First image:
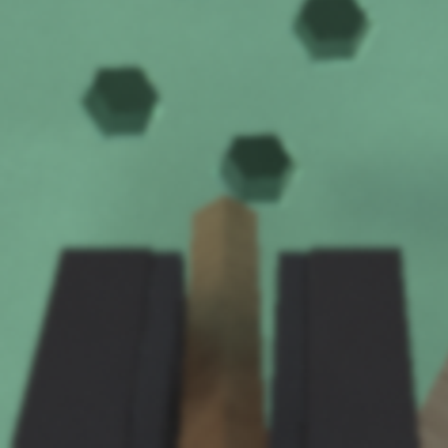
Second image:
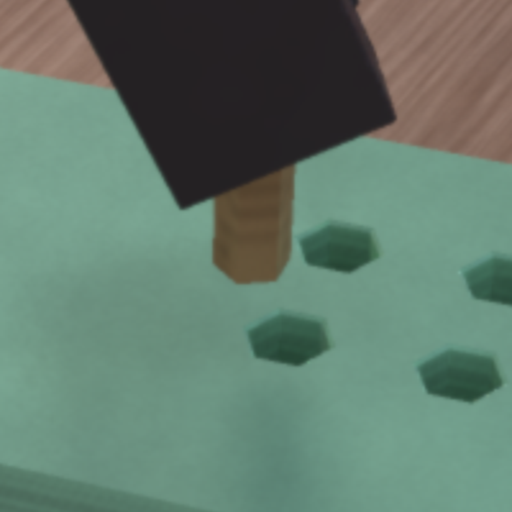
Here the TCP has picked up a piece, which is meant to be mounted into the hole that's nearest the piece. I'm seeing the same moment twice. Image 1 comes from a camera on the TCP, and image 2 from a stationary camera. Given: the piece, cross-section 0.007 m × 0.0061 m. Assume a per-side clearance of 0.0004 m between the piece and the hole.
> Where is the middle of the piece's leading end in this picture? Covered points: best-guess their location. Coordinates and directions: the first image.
[225, 230]
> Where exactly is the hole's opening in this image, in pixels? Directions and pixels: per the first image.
[257, 170]
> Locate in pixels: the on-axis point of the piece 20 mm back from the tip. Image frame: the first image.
[224, 330]
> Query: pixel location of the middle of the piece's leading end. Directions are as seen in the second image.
[251, 260]
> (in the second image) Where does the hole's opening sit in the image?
[288, 337]
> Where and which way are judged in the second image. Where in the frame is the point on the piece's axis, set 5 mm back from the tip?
[253, 217]
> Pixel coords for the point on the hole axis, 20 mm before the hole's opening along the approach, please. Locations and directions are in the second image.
[290, 151]
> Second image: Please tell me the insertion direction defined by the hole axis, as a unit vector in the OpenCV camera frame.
[0.01, 0.78, 0.62]
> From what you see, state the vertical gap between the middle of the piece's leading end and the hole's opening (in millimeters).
6.9
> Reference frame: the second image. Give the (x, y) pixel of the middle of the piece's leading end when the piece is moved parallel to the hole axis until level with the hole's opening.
[251, 322]
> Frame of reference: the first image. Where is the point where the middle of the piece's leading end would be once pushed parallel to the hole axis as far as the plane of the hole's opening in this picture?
[230, 200]
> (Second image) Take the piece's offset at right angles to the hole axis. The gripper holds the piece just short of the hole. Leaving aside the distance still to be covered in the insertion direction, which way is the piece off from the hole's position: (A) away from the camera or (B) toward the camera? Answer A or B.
A
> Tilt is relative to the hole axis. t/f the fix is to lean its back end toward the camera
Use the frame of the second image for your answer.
false
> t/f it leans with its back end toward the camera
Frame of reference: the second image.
true
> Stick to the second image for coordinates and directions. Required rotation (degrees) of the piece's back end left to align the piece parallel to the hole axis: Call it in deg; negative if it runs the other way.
2
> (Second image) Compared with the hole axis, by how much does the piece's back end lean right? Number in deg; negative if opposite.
2
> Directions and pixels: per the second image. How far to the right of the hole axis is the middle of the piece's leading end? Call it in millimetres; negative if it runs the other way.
-3.3
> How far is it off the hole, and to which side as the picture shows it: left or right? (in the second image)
3.3 mm to the left
